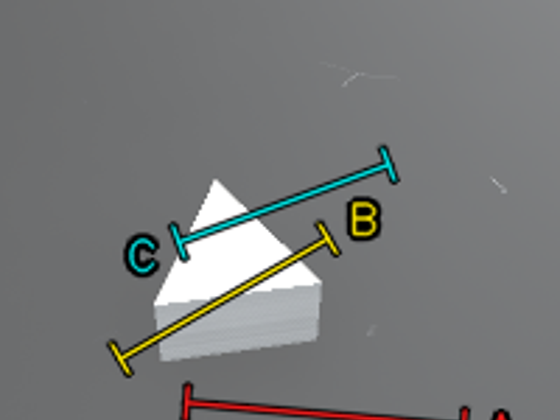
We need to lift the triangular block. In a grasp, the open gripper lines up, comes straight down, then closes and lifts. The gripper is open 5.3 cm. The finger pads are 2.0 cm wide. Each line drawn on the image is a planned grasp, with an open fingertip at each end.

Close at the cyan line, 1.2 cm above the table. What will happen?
A finger hits the triangular block on the way in.
